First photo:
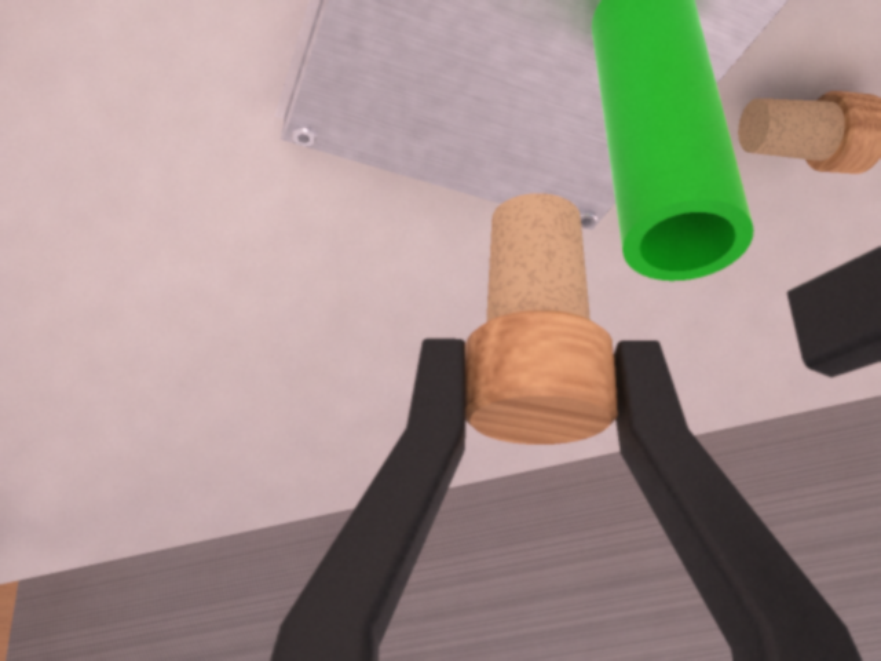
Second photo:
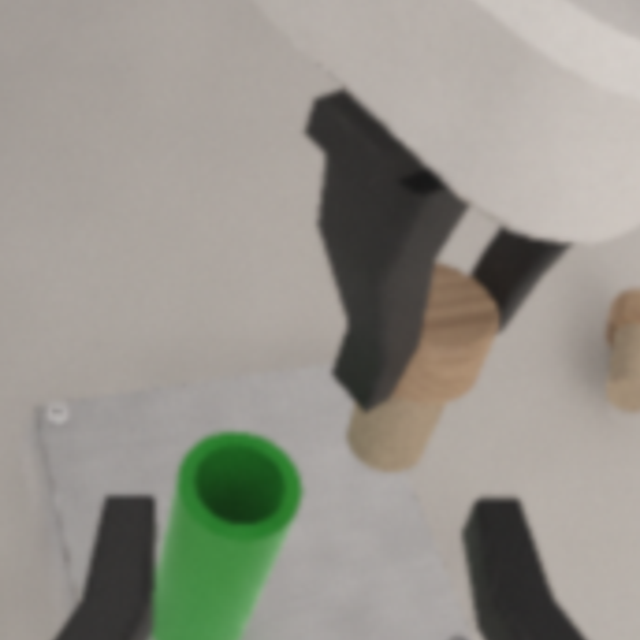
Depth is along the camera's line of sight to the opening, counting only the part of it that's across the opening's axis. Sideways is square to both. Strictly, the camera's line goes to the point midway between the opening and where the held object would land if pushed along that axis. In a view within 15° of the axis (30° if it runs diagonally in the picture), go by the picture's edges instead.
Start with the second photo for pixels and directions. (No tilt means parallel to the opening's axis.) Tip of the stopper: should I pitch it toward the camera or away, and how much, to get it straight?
Away, 4°

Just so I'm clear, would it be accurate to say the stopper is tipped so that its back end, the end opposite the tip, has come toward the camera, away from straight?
No

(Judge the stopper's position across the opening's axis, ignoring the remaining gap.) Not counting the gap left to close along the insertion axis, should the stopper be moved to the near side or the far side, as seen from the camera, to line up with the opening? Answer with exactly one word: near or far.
near

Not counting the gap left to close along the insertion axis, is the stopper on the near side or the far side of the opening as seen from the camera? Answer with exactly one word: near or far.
far

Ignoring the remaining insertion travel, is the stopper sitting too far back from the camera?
Yes.

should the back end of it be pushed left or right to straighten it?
right

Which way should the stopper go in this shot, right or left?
It should go left.

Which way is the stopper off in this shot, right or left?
It's off to the right.
